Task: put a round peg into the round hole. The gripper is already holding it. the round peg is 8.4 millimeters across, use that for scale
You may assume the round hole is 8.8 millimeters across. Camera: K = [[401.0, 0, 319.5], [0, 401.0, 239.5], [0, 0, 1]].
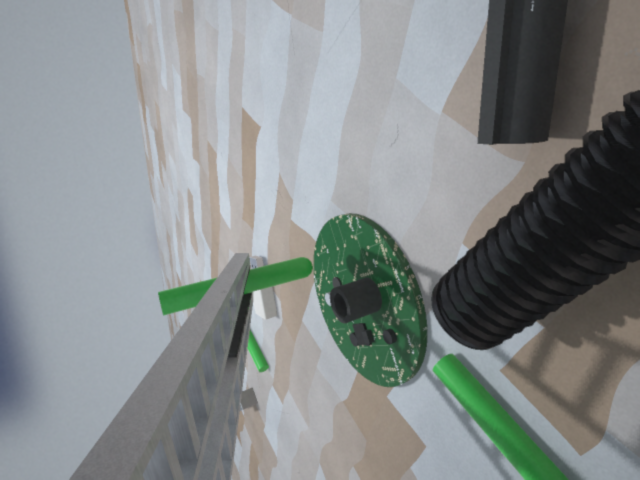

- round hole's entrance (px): (339, 305)
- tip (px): (311, 265)
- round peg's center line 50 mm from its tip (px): (180, 298)
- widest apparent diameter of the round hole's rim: 24 px
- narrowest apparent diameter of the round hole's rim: 11 px
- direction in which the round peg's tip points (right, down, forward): [0.91, -0.21, 0.37]
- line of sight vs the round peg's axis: 70.5°
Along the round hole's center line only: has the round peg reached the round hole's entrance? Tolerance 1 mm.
yes
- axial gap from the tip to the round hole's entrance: 0.2 mm
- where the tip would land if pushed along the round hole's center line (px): (312, 264)
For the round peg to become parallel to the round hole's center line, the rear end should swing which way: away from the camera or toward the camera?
toward
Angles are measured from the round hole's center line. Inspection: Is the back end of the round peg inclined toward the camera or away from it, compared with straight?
The back end is inclined 6.4° away from the camera.
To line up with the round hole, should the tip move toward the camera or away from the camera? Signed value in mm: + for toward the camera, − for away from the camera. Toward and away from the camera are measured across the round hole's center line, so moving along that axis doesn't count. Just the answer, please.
11.4
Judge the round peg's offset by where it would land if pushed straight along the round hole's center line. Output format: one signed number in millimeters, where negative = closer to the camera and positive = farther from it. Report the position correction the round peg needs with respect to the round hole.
-11.4
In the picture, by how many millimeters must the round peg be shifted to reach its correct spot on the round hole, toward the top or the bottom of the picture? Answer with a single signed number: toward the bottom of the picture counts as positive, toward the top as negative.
+17.6 mm
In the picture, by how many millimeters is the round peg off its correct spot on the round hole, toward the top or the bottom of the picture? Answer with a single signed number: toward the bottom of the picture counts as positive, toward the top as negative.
-17.6 mm
